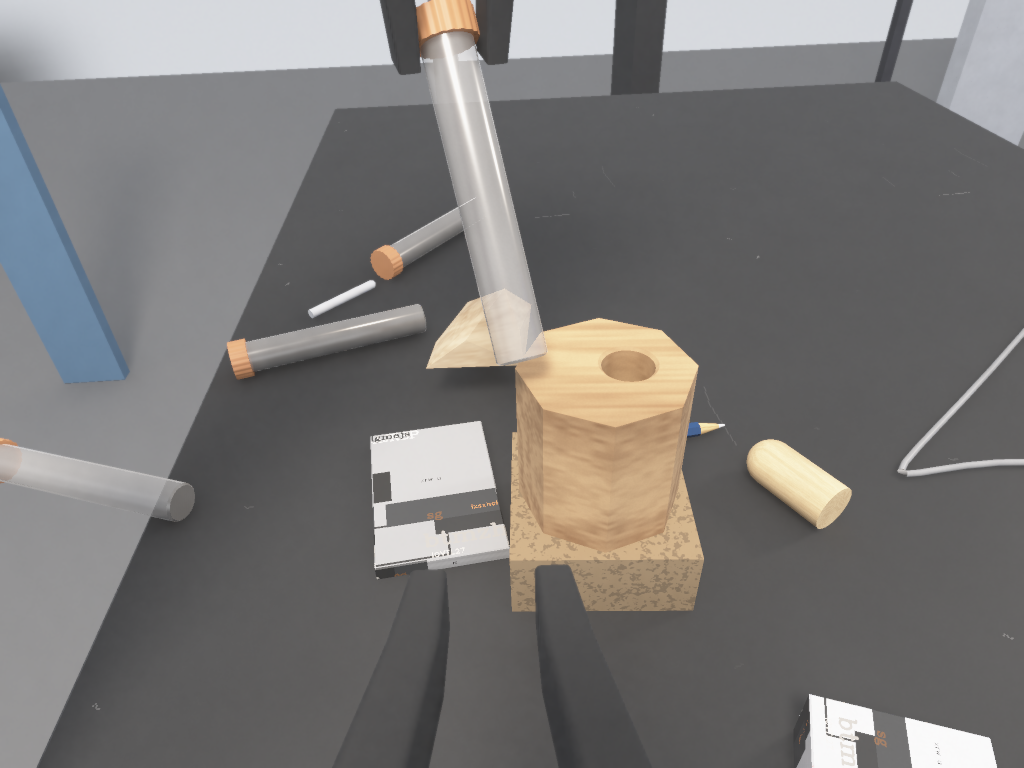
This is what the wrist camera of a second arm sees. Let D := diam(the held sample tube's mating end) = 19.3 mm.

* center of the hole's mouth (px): (628, 363)
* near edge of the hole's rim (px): (629, 379)
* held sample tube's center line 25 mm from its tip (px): (506, 292)
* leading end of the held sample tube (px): (522, 359)
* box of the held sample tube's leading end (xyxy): [499, 354, 545, 365]
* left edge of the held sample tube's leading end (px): (499, 365)
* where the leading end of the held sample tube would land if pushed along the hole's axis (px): (523, 386)

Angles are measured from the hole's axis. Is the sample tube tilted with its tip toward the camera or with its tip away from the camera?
It's tilted 30° with its tip toward the camera.

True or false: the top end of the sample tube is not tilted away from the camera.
False

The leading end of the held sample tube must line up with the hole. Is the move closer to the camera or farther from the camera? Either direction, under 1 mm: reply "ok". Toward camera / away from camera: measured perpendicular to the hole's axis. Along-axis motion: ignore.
farther
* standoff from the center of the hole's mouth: 12.2 mm
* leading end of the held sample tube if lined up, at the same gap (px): (630, 337)

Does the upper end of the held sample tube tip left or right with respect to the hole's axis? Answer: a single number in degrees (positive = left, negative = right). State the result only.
+15

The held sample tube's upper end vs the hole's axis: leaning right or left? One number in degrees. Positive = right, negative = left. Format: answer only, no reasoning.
-15
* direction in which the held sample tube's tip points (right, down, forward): [0.24, 0.97, 0.10]
